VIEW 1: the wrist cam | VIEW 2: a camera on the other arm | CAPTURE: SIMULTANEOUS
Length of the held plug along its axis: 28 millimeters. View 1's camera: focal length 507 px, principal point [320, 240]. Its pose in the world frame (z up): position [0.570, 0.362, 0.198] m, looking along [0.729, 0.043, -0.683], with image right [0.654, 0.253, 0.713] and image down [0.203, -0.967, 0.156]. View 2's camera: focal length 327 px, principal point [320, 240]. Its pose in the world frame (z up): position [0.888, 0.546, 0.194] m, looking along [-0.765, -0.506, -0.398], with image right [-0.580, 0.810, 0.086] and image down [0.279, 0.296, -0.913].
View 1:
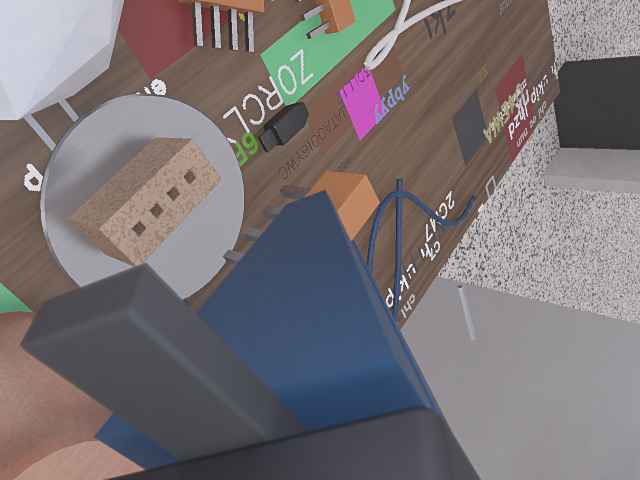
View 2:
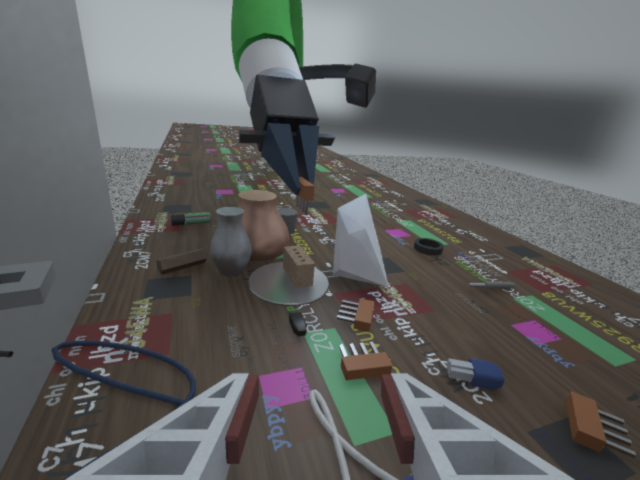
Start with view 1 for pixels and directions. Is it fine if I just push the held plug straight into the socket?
Yes. It's lined up and straight, so push it straight in.
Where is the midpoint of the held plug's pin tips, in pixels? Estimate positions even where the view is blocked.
[257, 222]
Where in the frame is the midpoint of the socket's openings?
[166, 202]
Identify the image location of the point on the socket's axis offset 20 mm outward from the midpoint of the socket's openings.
[200, 209]
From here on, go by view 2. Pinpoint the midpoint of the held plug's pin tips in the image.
[301, 210]
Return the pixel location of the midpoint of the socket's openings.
[298, 254]
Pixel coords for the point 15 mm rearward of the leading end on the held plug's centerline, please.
[302, 195]
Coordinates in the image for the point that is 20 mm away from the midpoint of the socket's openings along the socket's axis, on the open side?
[299, 236]
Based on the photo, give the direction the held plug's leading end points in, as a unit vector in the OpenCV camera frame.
[-0.09, 0.91, 0.39]
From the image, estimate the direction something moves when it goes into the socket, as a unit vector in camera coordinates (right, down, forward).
[-0.09, 0.91, 0.40]
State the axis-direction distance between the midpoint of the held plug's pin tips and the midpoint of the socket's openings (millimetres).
46 mm
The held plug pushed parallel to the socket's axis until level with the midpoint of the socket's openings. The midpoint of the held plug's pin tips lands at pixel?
[298, 254]
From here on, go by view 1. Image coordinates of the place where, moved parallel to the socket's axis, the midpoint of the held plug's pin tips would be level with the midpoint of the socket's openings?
[167, 203]
